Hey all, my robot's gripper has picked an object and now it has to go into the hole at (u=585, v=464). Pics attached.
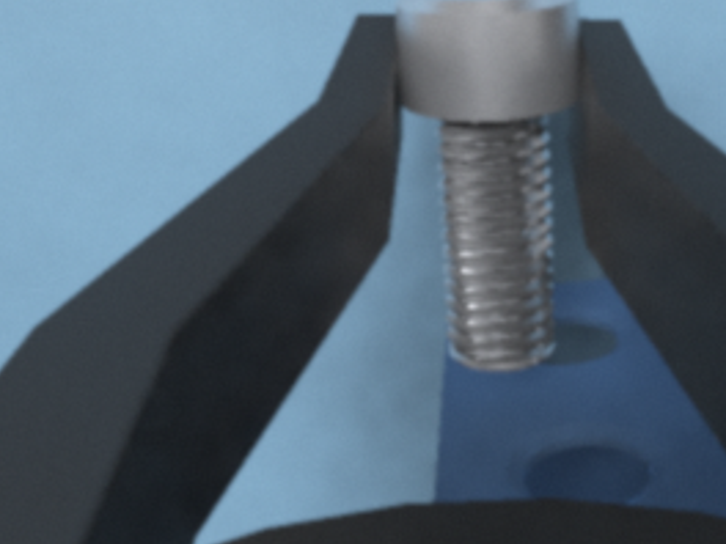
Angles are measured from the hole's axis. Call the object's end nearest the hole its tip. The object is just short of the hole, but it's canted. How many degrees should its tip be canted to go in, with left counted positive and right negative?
-4°

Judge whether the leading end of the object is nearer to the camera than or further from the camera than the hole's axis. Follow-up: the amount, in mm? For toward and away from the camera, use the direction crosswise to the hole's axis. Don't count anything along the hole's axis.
Further, 18.1 mm

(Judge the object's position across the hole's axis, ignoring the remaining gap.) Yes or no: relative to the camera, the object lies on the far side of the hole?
Yes

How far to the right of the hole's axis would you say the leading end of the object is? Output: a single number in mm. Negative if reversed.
-9.7

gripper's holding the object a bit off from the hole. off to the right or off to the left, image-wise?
to the left
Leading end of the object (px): (501, 348)
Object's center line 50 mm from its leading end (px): (486, 10)
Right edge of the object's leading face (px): (551, 346)
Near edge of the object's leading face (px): (502, 372)
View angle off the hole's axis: 57 degrees
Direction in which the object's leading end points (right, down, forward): [0.05, 0.97, 0.24]
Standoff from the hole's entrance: 8.6 mm
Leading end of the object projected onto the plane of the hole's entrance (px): (507, 400)
